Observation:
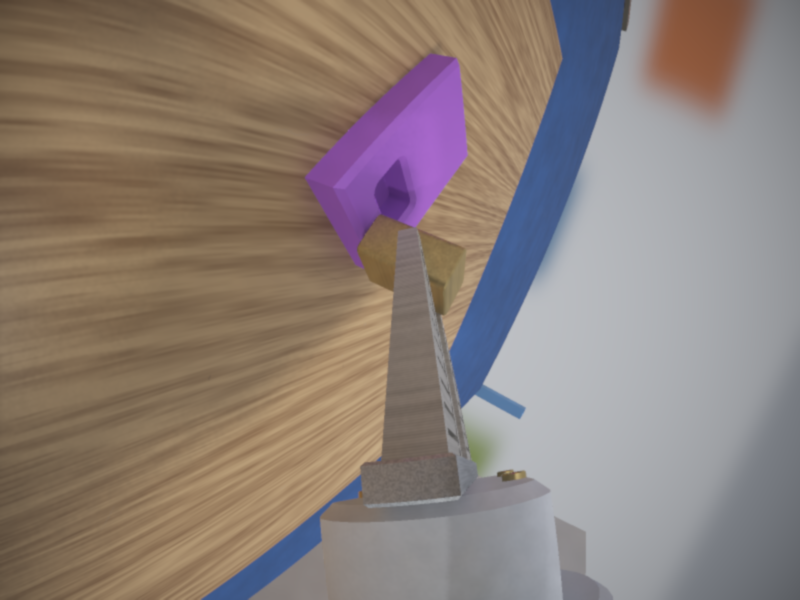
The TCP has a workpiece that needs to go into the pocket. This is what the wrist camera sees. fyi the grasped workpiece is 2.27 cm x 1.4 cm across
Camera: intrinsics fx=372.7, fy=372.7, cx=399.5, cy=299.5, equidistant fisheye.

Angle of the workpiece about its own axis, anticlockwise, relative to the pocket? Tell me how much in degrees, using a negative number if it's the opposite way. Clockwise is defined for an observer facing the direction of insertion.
0
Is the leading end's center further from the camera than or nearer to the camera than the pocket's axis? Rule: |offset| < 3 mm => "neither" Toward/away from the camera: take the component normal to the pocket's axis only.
Nearer
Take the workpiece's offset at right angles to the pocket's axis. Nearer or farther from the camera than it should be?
nearer
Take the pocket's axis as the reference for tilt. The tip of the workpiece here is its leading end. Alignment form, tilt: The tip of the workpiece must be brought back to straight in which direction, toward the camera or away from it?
The tip must be brought back 6° away from the camera.
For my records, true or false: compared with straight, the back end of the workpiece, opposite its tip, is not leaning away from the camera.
False
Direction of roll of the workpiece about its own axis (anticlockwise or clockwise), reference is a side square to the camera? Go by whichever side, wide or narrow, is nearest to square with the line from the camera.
Clockwise
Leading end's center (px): (374, 249)
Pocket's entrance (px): (397, 197)
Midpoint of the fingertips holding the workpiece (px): (418, 261)
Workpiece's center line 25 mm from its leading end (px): (448, 281)
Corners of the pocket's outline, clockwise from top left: (402, 157), (414, 204), (392, 234), (375, 189)
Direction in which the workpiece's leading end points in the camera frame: [-0.87, -0.41, 0.27]
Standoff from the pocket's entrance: 2.9 mm
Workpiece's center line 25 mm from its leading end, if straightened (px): (445, 282)
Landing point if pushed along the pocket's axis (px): (367, 245)
